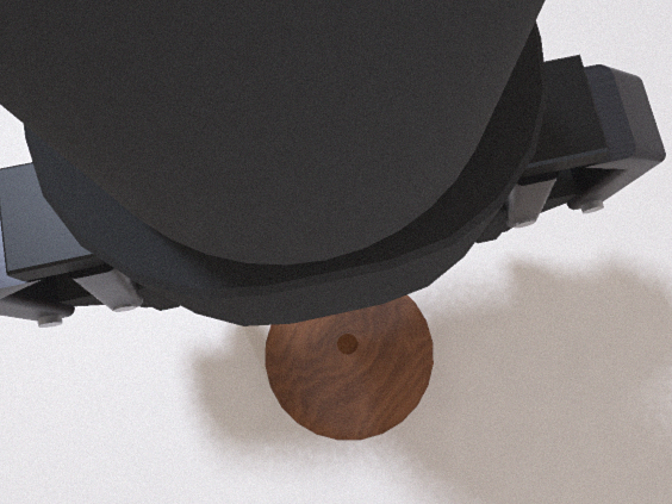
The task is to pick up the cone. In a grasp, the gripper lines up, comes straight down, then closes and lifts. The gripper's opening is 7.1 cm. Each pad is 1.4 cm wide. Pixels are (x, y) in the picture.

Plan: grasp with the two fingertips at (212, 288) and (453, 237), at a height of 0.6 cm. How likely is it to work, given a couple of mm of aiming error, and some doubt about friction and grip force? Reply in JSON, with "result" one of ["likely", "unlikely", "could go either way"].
{"result": "unlikely"}
